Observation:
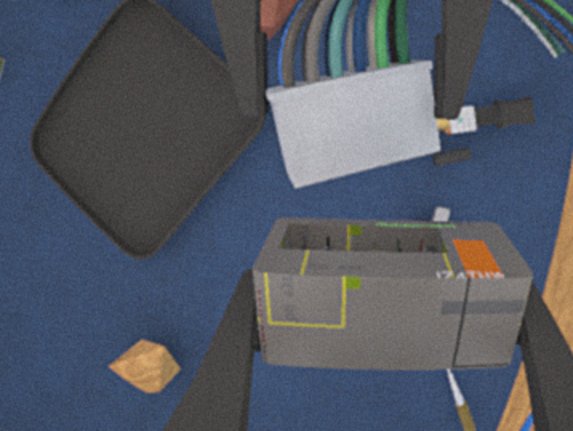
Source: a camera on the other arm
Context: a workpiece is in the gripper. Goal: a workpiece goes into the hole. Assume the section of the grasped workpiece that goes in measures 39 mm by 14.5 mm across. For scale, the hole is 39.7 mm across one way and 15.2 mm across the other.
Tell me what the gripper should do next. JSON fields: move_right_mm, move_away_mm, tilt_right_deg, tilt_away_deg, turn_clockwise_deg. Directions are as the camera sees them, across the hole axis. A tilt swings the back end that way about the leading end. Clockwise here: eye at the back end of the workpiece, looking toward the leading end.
{"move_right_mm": 0.8, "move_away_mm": -13.8, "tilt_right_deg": 11, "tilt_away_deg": 3, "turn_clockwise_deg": 17}
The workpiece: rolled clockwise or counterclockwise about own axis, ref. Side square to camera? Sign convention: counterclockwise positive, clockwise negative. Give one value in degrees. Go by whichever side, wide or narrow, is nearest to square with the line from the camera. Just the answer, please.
14
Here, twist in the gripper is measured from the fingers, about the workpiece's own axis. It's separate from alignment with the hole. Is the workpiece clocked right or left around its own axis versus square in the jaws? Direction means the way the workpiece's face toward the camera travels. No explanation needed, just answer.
Right
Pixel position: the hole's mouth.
[363, 237]
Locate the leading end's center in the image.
[362, 162]
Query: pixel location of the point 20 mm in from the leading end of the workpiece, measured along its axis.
[348, 88]
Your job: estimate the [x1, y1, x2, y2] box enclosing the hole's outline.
[278, 223, 448, 252]
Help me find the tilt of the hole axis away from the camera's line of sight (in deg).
65°
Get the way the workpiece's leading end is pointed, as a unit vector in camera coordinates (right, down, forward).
[0.19, 0.91, 0.36]
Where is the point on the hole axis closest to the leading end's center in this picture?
[365, 177]
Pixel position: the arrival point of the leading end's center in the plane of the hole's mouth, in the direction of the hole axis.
[361, 216]
